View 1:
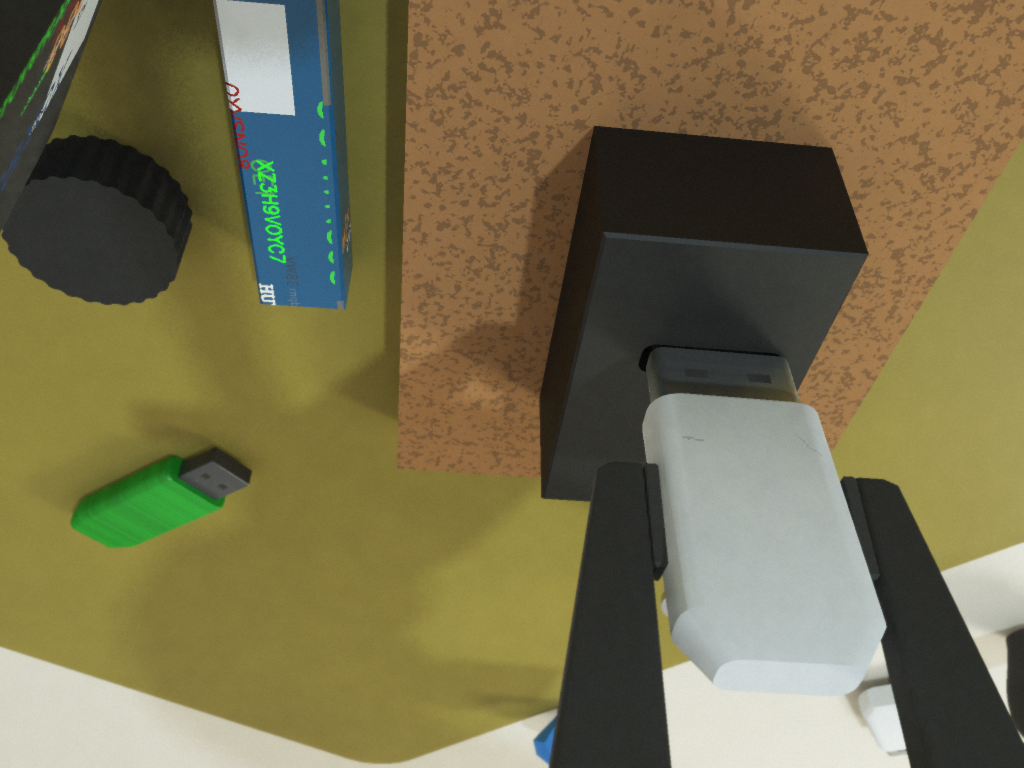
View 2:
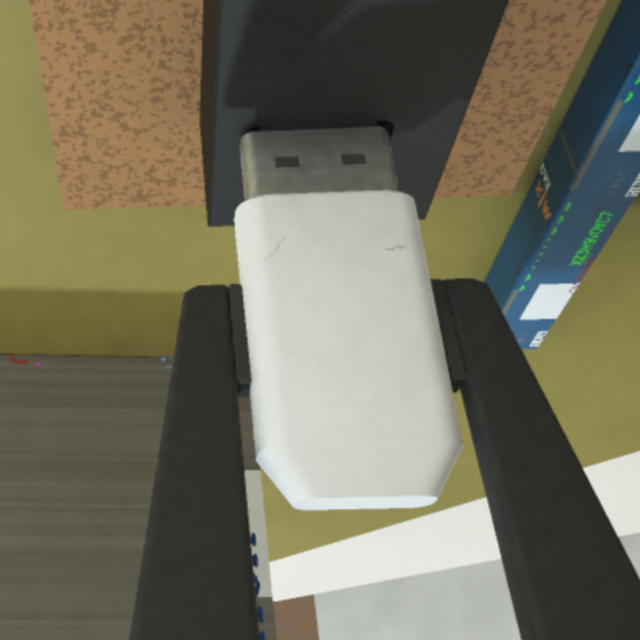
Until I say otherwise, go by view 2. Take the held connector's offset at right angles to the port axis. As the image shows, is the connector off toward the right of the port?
No
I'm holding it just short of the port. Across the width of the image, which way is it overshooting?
To the left.
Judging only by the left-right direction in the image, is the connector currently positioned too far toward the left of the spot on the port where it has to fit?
Yes
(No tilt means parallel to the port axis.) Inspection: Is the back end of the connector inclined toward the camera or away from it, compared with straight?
The back end is inclined 6° away from the camera.
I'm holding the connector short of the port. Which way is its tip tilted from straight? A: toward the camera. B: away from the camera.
A
